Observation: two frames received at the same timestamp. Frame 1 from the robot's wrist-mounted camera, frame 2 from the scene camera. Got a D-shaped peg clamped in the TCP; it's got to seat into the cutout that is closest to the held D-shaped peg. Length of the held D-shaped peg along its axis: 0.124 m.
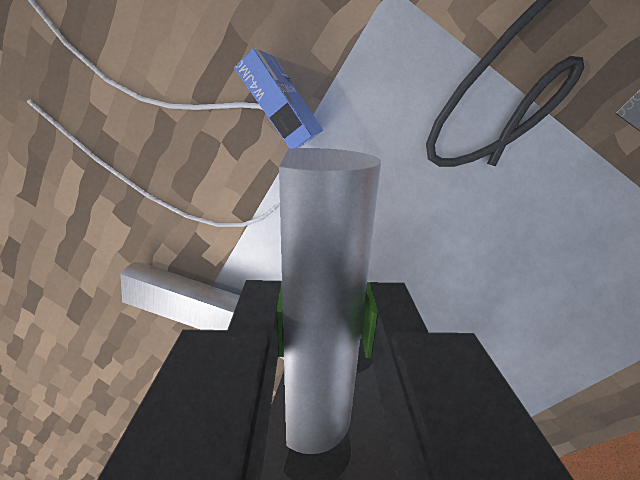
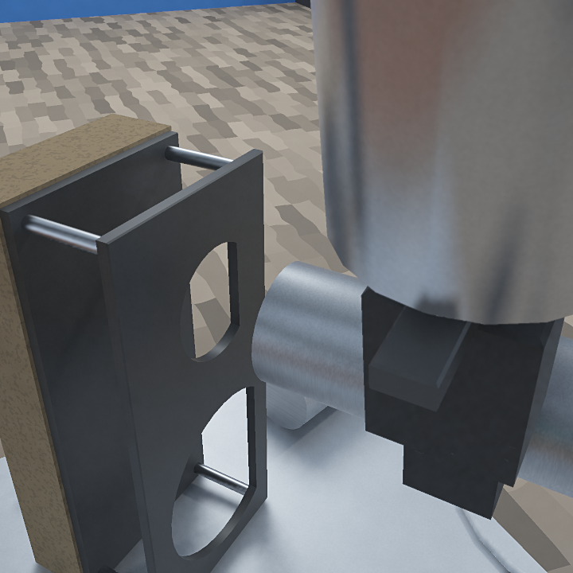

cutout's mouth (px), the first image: (313, 442)
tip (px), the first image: (311, 411)
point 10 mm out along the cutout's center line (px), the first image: (314, 430)
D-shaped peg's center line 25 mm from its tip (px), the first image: (312, 376)
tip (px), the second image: (285, 321)
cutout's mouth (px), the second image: (218, 302)
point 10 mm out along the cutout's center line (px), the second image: (244, 311)
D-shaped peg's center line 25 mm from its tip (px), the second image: (358, 345)
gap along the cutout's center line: 23.8 mm
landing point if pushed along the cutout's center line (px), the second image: (221, 300)
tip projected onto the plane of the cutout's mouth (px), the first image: (310, 441)
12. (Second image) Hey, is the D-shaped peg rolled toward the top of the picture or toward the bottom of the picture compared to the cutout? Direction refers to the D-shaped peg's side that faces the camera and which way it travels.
down
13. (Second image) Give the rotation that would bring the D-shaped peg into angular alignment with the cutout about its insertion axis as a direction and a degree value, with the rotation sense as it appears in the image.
clockwise 11.6 deg
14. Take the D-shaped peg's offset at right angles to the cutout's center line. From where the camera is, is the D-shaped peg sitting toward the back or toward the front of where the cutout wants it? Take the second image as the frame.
back
